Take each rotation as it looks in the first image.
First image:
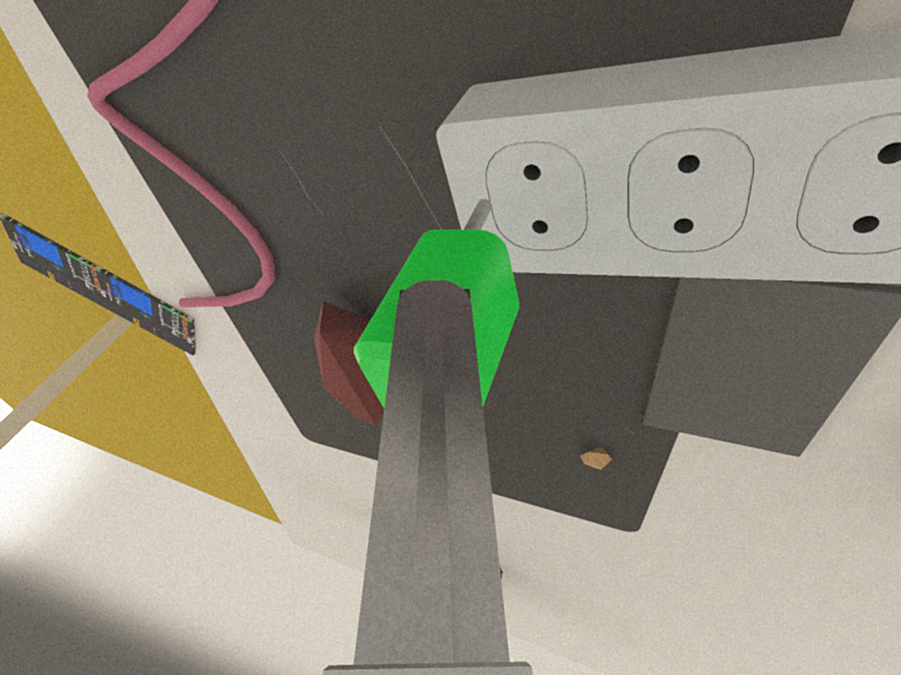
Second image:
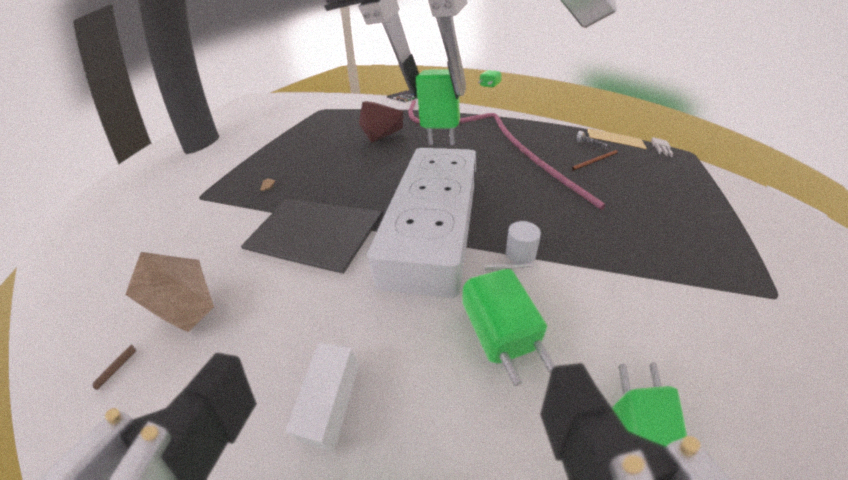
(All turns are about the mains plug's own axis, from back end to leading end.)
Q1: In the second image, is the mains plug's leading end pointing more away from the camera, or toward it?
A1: away
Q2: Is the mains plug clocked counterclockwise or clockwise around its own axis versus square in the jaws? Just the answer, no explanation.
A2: counterclockwise
